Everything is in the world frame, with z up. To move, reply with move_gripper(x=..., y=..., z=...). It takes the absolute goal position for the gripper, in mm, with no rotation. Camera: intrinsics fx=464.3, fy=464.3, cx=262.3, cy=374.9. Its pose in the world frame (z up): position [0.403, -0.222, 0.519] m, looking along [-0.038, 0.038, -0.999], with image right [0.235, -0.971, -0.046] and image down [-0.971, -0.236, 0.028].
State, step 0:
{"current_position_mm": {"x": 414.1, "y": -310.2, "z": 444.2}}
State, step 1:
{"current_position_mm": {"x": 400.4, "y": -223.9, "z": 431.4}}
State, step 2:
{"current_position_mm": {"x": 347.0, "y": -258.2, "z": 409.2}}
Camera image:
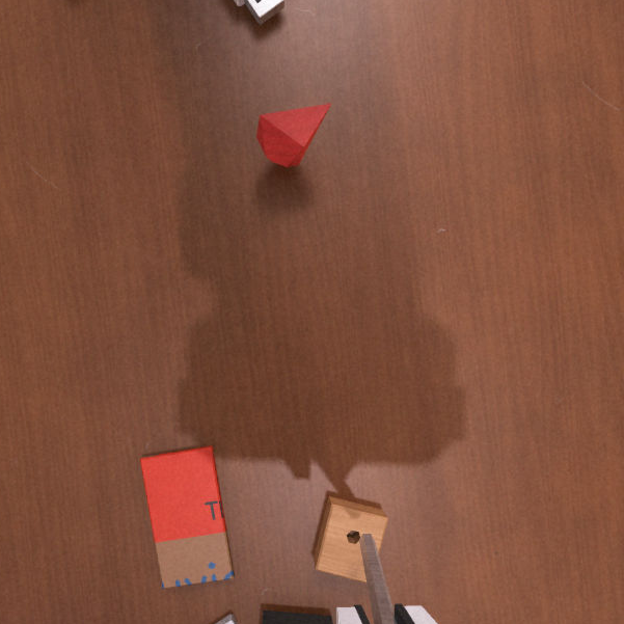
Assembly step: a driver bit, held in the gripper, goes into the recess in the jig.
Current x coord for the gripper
347.0
